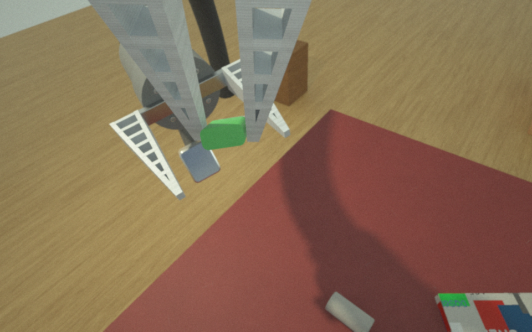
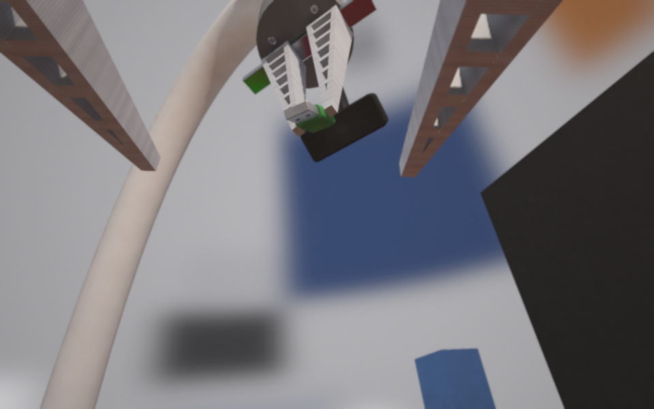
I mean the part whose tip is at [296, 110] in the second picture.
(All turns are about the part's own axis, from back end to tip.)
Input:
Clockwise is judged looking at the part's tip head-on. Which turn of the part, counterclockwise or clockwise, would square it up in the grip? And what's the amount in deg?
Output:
10 deg counterclockwise
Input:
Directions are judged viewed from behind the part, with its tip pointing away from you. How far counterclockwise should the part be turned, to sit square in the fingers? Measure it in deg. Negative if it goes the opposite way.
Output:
-10
